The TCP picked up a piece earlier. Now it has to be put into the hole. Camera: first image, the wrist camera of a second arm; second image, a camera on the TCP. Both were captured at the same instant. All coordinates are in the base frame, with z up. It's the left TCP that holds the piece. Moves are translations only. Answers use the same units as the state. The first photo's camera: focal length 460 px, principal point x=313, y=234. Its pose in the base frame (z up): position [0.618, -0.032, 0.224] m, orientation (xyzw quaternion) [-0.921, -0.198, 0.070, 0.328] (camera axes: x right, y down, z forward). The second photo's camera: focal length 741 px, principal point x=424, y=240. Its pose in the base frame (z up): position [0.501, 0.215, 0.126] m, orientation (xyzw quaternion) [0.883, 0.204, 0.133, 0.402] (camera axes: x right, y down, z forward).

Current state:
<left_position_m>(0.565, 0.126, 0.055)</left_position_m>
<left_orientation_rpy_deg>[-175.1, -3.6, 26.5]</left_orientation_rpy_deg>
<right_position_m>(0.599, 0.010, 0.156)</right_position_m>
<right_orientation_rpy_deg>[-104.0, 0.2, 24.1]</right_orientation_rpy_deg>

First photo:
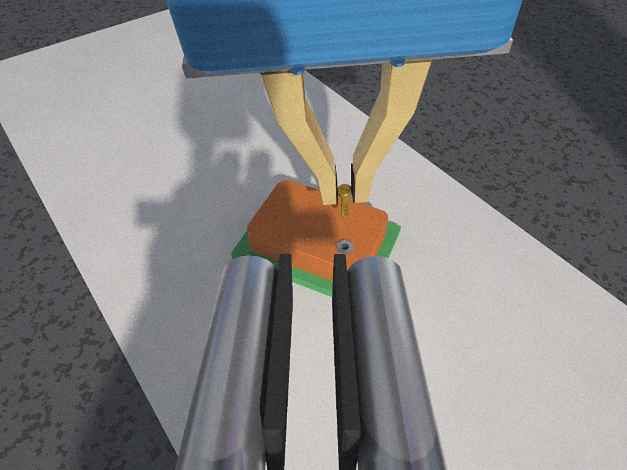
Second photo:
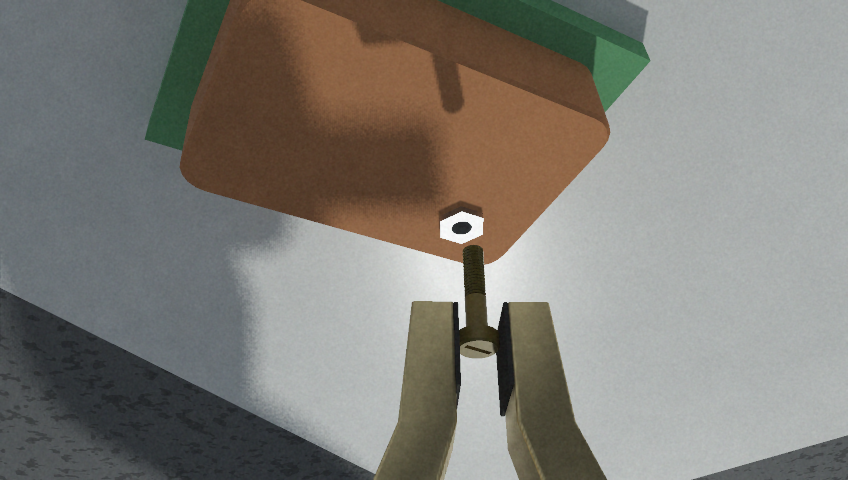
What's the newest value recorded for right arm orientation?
[-104.0, 0.2, 24.1]
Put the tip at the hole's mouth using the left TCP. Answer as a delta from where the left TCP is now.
(0.005, -0.010, -0.015)
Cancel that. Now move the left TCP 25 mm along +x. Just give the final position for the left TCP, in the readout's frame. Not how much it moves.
(0.590, 0.126, 0.055)
